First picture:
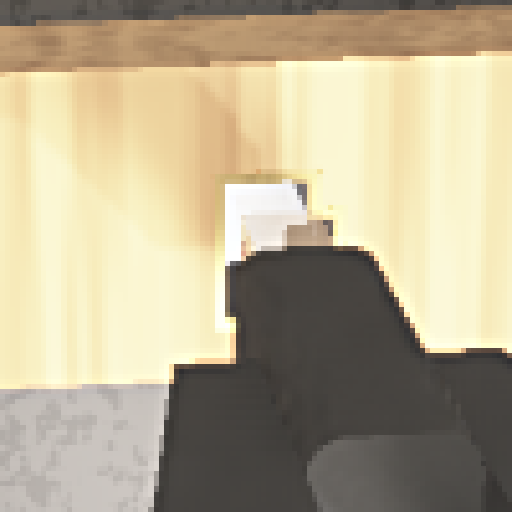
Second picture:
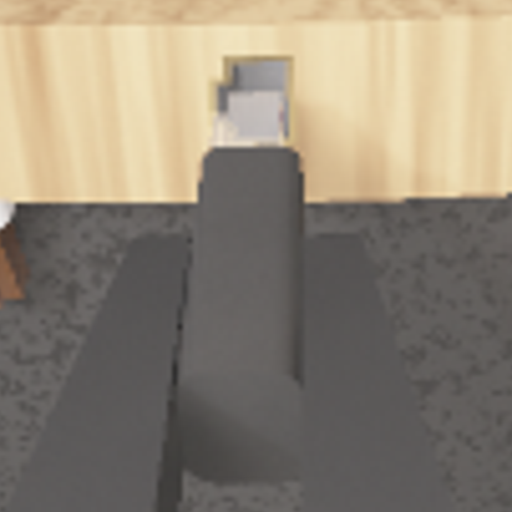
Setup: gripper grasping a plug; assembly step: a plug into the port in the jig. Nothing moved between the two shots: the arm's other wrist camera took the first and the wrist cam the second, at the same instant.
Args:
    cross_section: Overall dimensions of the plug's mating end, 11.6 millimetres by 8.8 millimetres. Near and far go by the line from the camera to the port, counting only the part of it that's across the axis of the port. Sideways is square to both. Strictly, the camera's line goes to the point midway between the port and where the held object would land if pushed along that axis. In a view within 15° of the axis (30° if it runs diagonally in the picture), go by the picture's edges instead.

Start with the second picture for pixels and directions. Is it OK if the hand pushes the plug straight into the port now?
Yes. It's lined up and straight, so guide it straight in.
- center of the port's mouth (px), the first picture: [267, 250]
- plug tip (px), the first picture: [278, 276]
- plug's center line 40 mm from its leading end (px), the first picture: [359, 465]
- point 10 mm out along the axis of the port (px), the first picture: [283, 289]
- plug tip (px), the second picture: [258, 129]
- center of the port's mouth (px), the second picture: [260, 101]
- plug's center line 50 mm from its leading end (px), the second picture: [242, 407]
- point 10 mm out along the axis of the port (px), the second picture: [257, 143]
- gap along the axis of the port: 6.8 mm
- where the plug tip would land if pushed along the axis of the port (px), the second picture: [259, 101]
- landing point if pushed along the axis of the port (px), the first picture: [267, 250]
